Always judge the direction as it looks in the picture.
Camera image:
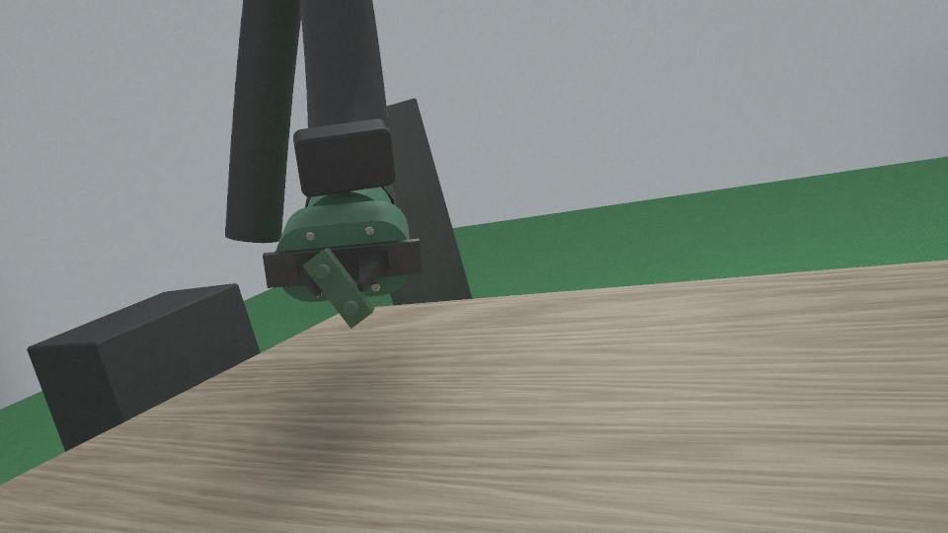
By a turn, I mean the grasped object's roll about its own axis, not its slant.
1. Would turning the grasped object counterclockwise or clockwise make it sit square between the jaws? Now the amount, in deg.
Clockwise, 32°
